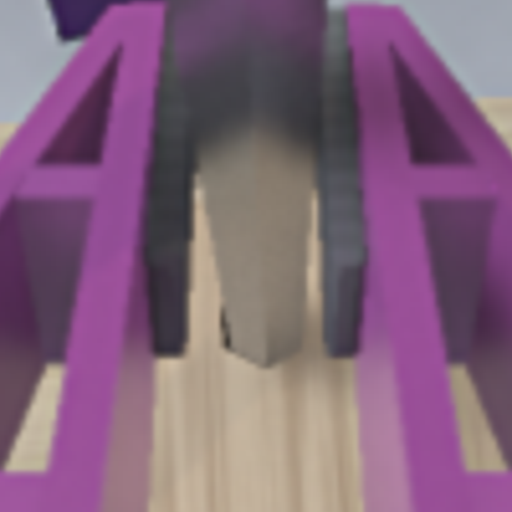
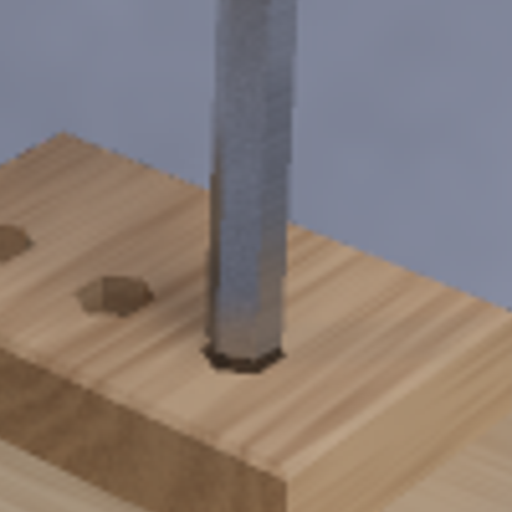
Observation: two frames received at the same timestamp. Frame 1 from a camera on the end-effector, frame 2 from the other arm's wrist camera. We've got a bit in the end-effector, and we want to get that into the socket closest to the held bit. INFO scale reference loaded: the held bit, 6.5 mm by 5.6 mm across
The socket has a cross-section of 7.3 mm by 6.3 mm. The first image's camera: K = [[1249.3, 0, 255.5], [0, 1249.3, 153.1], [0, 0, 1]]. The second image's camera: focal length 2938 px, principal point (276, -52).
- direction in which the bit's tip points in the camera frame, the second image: [-0.04, 0.92, 0.39]
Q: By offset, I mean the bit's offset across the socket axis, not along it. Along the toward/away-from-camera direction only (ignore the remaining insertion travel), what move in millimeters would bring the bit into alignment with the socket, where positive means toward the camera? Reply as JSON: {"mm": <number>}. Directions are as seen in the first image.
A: {"mm": -1}
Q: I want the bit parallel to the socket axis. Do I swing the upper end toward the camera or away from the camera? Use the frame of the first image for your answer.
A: away
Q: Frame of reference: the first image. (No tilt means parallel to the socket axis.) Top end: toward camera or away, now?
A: toward
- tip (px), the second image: (243, 343)
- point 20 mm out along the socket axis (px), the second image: (238, 138)
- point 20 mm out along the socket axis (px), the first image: (260, 240)
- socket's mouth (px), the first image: (259, 323)
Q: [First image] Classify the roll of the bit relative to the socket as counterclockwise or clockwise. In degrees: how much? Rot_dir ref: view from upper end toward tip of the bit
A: 3.3 degrees clockwise
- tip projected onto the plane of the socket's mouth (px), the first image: (266, 331)
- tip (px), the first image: (266, 330)
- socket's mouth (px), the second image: (243, 352)
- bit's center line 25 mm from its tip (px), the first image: (262, 244)
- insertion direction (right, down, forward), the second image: [0.01, 0.91, 0.42]
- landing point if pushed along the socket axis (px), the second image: (243, 346)
